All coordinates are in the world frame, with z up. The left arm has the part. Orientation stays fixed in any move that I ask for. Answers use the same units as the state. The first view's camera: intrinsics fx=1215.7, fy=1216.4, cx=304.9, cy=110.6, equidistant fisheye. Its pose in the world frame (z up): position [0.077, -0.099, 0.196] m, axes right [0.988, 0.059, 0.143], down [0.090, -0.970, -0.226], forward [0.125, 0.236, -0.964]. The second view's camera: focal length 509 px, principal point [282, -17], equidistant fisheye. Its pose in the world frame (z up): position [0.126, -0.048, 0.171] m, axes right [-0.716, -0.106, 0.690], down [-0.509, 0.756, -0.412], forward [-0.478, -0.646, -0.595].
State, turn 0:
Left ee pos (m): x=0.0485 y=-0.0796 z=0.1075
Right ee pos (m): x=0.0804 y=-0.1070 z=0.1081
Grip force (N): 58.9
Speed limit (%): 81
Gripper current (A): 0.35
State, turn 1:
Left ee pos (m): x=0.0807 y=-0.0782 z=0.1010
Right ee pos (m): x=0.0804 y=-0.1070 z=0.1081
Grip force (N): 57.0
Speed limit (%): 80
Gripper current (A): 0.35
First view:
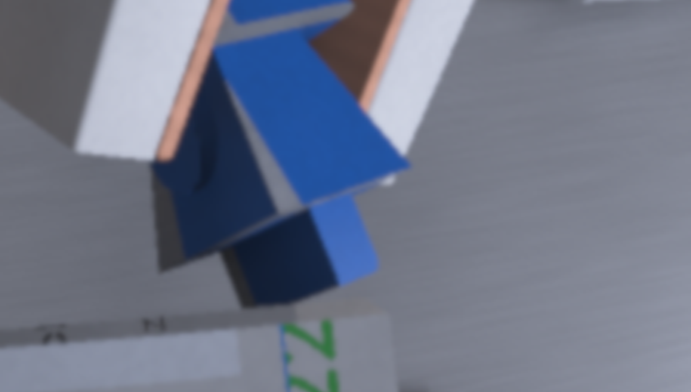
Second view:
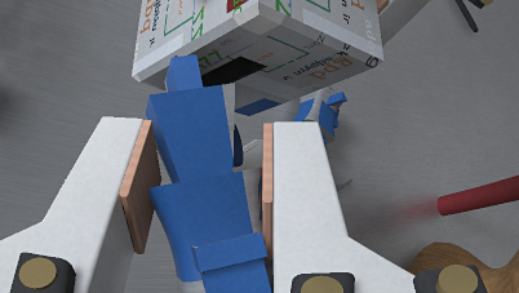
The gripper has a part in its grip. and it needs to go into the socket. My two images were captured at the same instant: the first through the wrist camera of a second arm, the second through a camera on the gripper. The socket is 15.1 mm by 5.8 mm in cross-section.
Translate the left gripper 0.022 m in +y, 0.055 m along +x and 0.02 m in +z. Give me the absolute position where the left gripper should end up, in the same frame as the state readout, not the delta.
x=0.1357 y=-0.0562 z=0.1210
